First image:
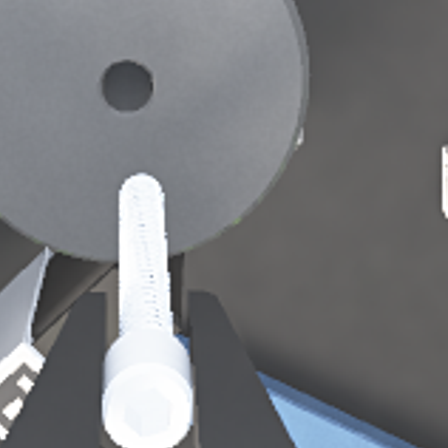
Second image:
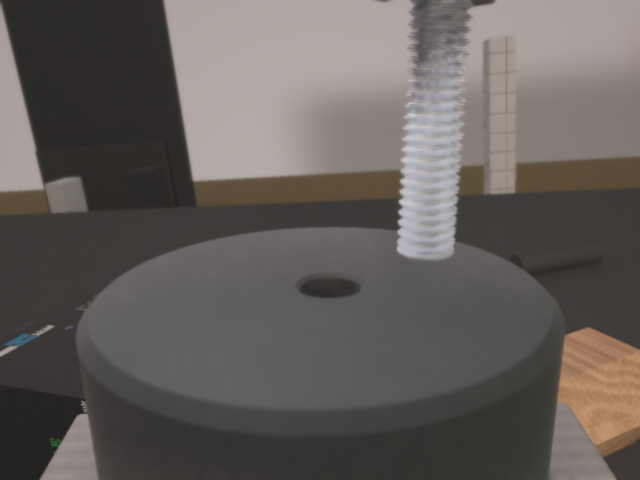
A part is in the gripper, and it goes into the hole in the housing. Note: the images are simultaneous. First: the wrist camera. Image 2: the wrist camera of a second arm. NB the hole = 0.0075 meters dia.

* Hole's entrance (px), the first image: (127, 88)
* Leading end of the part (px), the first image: (141, 194)
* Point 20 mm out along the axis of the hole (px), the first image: (124, 161)
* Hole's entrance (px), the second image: (330, 284)
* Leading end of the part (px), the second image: (424, 252)
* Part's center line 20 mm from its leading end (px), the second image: (438, 51)
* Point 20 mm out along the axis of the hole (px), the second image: (327, 114)
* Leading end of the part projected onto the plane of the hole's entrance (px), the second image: (423, 306)
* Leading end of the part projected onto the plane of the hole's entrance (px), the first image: (141, 170)
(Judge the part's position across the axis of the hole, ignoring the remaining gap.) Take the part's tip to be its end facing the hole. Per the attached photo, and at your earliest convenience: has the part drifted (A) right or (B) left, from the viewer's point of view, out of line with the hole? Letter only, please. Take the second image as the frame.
A
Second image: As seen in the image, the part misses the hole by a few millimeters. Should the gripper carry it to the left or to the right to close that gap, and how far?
To the left, 10.5 mm
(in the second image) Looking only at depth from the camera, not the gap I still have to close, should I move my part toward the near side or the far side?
Toward the far side.
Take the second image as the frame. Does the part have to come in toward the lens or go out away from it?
out
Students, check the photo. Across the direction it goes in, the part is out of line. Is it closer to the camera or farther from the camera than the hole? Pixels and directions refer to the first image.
Farther
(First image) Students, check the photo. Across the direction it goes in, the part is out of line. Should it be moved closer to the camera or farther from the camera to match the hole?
Closer
